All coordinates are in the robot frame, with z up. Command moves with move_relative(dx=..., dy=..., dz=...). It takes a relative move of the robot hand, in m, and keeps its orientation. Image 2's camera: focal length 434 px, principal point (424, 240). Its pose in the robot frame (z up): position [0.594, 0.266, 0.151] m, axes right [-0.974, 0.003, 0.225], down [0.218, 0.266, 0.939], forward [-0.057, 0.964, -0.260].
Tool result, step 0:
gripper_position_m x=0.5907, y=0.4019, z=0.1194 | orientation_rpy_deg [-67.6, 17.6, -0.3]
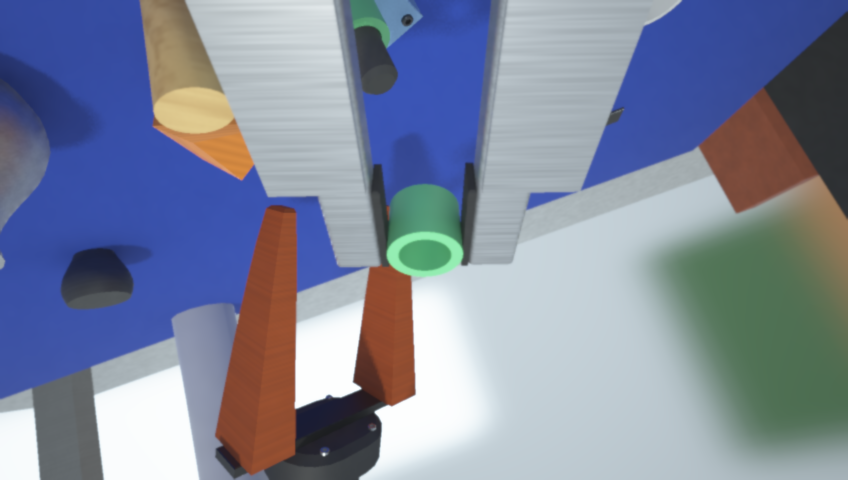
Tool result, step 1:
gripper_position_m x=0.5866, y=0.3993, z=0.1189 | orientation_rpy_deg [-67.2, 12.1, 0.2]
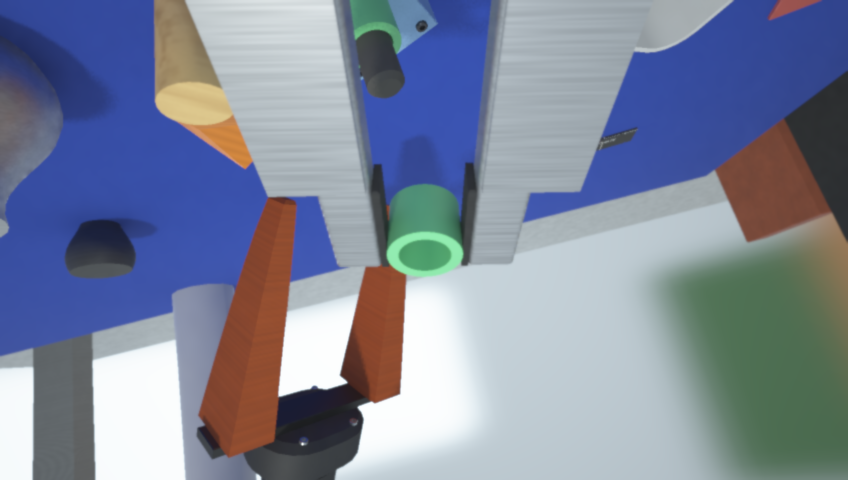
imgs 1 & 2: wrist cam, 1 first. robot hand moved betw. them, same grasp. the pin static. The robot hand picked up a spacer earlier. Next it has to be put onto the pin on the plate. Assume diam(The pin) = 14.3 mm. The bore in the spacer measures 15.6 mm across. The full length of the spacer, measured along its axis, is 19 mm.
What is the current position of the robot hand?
x=0.5866, y=0.3993, z=0.1189
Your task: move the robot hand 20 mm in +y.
move_relative(dx=0.0000, dy=0.0200, dz=0.0000)
